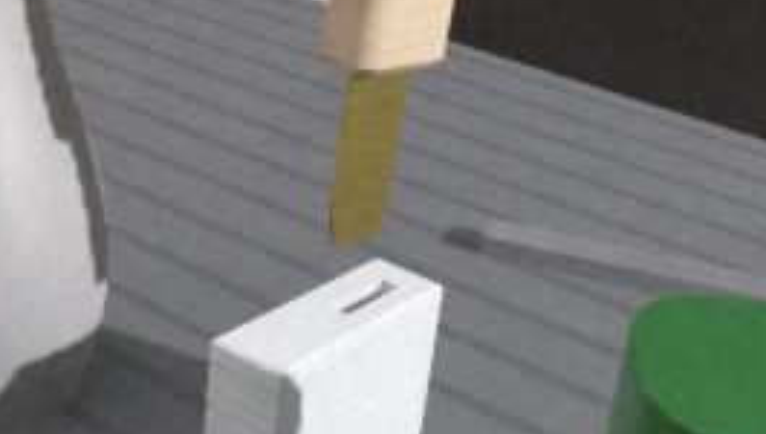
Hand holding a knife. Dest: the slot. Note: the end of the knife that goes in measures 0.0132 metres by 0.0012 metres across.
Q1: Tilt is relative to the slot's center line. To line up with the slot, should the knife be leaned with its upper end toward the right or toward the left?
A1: Its upper end should be leaned toward the left.
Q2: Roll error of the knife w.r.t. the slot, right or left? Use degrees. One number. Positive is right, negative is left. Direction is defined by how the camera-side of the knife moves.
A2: -11.5
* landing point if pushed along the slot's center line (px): (345, 305)
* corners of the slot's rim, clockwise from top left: (329, 306), (381, 279), (399, 286), (347, 314)
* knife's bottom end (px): (353, 240)
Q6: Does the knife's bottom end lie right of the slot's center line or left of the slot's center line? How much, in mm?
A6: left, 3 mm
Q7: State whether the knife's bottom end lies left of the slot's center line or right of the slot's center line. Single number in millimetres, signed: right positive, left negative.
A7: -3
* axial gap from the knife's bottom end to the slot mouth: 13 mm
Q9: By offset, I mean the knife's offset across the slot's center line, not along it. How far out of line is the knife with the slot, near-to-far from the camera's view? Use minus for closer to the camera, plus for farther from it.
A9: -5 mm
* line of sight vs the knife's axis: 64.4 degrees
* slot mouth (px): (364, 296)
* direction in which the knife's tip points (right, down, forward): [-0.11, 0.86, 0.49]
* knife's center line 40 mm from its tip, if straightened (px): (378, 23)
